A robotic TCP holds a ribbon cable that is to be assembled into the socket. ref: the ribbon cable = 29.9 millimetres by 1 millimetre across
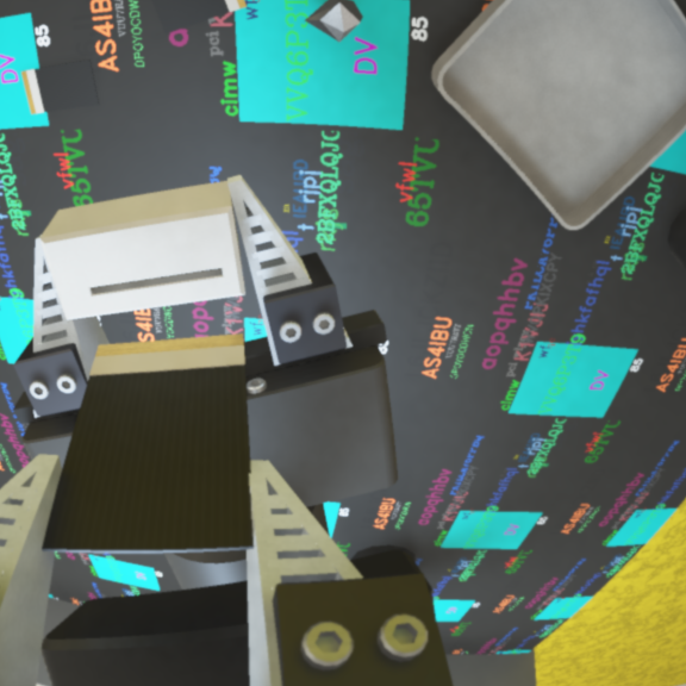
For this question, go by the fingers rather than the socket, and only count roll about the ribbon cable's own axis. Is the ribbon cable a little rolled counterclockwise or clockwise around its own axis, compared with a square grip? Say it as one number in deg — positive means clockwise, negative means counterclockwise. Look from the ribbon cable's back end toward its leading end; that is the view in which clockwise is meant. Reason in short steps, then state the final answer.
Across its leading end, its midline runs from (100, 347) to (241, 335)
Square in the fingers, that would run from (99, 339) to (241, 343)
So it's rolled about 7° counterclockwise
Answer: -7
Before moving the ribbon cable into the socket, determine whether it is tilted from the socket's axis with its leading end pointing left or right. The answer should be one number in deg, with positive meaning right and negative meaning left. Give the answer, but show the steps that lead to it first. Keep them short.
Leading end at (169, 341)
30 mm back along its center line: (156, 448)
If it were straight, that would be at (158, 448)
The difference has a component of 2.4 px left
At about 6.24 px/mm, that's 2.4 / 6.24 = 0.4 mm
Its back end leans asin(0.4 / 30) = 1° that way, so its leading end points right
Answer: +1
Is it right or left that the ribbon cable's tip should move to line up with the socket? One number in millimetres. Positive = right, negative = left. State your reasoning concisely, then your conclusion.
Leading end at (169, 341), socket at (155, 281)
Gap along the axis ≈ 17.2 mm
Pushed straight in, it lands at (174, 298)
Its miss has a component of 21.4 px right
Scale that way ≈ 4.37 px/mm
Offset = 21.4 / 4.37 = 4.9 mm
Answer: -4.9
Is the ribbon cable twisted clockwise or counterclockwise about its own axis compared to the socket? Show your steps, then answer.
Across its leading end, its midline runs from (100, 347) to (241, 335)
Matched to the socket, that would run from (101, 349) to (241, 332)
So it's rolled about 3° clockwise
Answer: Clockwise
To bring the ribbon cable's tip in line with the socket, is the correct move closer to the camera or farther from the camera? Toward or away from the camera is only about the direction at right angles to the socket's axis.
Closer
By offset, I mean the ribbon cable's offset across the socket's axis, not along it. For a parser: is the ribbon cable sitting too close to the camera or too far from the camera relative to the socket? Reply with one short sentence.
It is too far from the camera.
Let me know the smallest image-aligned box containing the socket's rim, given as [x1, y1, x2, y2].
[89, 268, 223, 295]
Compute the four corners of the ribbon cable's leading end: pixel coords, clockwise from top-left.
(99, 345), (241, 333), (241, 337), (101, 348)
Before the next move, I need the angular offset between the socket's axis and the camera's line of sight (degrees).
29 degrees
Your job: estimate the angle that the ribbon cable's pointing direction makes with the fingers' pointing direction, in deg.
1 degree
